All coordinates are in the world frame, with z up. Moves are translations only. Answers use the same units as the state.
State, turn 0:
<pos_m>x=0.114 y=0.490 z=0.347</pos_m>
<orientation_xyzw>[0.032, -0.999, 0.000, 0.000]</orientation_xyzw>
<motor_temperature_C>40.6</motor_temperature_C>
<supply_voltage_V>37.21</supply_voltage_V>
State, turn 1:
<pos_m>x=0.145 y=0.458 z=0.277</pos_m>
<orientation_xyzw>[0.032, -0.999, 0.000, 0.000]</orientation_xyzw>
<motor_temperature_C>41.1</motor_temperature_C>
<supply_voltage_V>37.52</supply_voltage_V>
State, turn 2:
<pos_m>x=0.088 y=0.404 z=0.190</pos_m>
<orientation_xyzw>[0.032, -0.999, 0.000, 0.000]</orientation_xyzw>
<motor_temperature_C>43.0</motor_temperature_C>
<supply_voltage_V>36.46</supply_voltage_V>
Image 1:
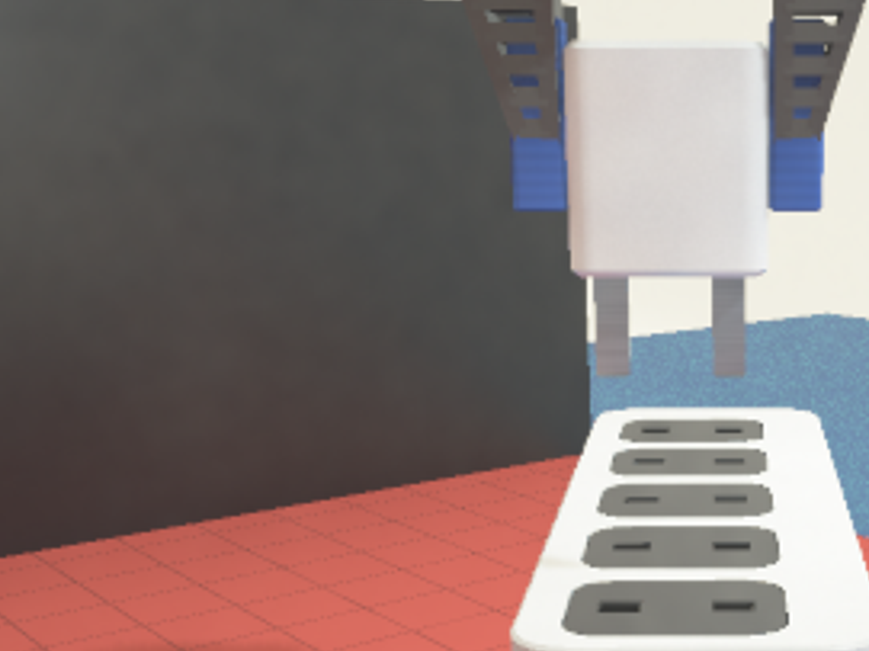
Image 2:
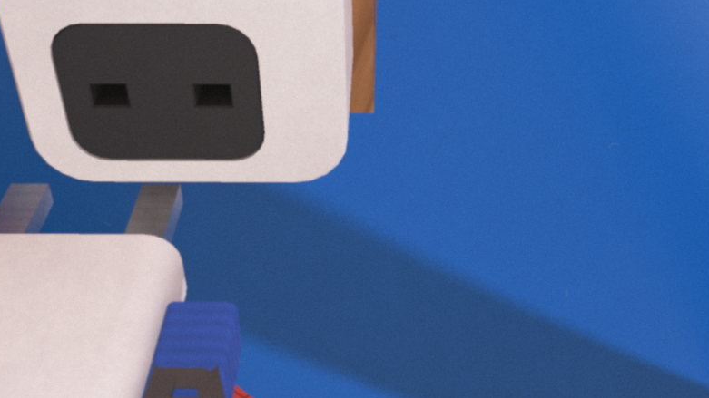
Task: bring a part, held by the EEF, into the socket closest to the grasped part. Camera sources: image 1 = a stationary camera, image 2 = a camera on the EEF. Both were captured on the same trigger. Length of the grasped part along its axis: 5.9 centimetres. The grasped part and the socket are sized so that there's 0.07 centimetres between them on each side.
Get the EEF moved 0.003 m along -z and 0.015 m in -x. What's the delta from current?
x=-0.015 y=0.000 z=-0.003
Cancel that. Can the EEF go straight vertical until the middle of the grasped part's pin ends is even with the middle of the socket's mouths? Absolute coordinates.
x=0.088 y=0.404 z=0.146
